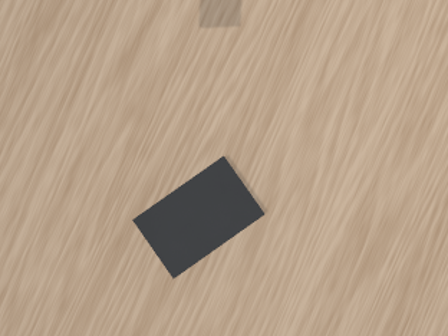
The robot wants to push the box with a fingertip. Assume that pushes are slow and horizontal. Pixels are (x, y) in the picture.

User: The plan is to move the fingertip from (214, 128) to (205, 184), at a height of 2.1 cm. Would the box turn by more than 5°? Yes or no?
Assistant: Yes
